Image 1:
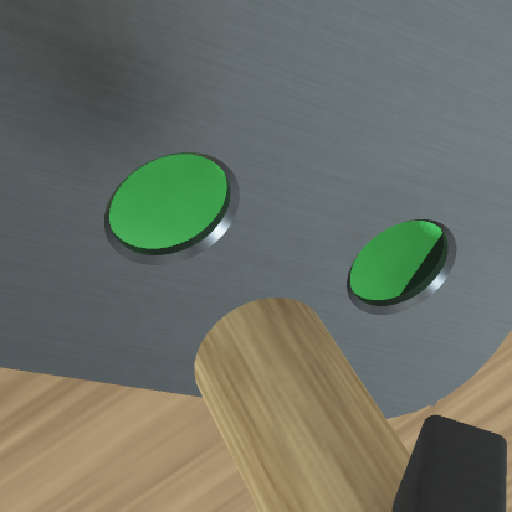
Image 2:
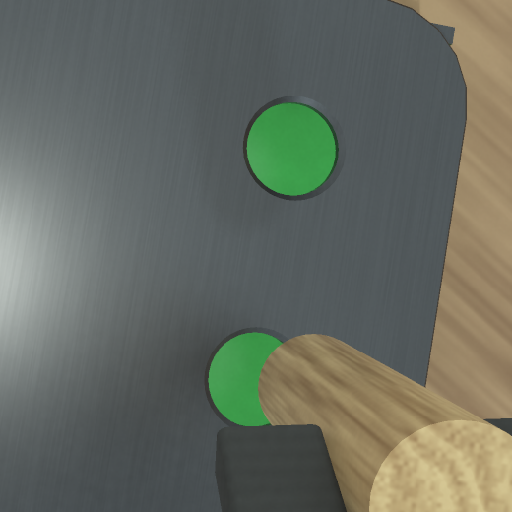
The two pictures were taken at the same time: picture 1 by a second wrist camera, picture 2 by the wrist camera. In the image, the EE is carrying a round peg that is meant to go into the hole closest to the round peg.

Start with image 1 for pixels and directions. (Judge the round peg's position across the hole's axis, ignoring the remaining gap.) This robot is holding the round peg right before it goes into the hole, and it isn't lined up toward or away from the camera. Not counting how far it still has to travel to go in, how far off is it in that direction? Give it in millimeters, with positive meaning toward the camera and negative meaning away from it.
-1 mm
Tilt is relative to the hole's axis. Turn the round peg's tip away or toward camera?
toward
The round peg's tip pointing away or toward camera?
away
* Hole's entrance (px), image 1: x=173, y=210
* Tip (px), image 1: x=261, y=355
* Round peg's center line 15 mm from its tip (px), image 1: x=310, y=441
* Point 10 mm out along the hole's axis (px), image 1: x=199, y=260
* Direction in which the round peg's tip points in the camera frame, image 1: [-0.43, -0.44, 0.79]
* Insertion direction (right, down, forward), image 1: [-0.44, -0.55, 0.71]
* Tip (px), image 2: x=313, y=389
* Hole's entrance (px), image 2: x=256, y=380
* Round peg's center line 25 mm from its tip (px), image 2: x=363, y=430
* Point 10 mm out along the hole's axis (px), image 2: x=275, y=387
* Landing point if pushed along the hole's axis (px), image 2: x=257, y=370
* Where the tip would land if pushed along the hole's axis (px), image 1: x=185, y=212
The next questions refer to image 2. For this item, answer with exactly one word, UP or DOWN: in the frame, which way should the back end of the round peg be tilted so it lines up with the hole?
UP
